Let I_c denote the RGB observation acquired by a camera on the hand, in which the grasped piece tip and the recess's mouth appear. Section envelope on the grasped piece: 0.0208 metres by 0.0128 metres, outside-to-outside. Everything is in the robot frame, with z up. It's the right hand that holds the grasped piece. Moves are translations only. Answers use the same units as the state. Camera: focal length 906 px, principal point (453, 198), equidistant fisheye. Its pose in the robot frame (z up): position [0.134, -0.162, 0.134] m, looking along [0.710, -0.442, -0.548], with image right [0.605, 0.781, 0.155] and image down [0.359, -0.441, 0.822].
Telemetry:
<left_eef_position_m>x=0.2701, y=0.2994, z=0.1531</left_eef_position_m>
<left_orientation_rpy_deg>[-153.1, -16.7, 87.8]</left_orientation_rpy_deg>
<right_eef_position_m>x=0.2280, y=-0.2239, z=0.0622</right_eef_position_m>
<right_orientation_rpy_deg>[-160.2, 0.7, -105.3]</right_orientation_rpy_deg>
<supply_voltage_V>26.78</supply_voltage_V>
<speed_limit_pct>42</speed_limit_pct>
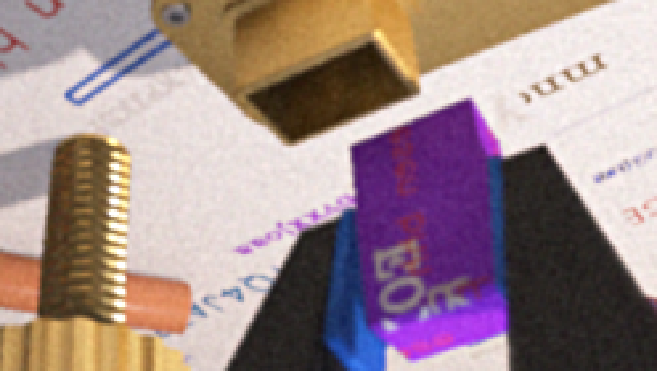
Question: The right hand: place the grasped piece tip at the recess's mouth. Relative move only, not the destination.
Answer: x=-0.0146, y=-0.0065, z=-0.0052
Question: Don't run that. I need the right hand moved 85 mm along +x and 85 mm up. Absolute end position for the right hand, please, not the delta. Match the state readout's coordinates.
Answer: x=0.3130, y=-0.2239, z=0.1472
